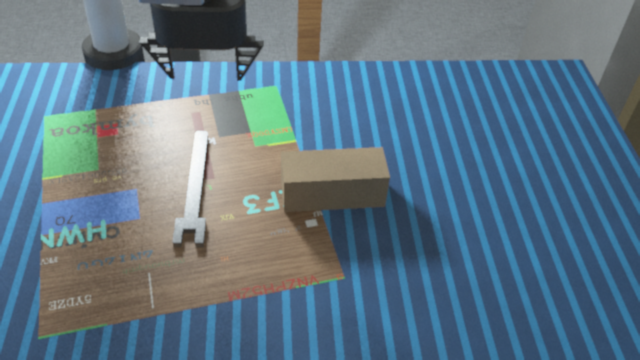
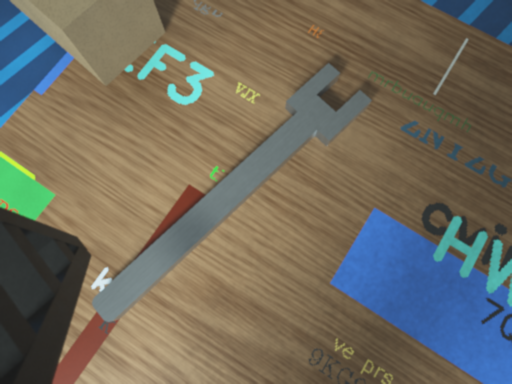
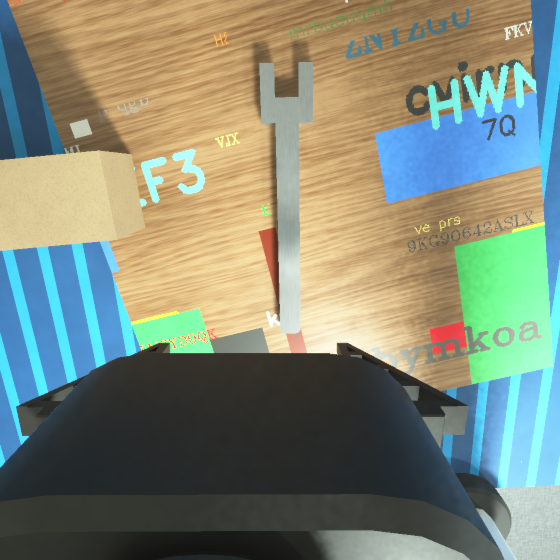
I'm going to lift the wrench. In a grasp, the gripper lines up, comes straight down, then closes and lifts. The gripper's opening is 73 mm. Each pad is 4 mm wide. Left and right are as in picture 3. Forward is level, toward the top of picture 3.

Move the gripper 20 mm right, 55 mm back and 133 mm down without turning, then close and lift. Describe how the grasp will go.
The fingers miss it, and close on air.

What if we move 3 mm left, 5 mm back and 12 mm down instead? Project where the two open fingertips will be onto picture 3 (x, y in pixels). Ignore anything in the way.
[171, 346] and [326, 346]

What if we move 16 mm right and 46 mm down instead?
[220, 310] and [351, 310]

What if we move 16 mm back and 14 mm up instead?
[164, 396] and [339, 396]

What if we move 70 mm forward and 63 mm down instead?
[191, 178] and [325, 179]
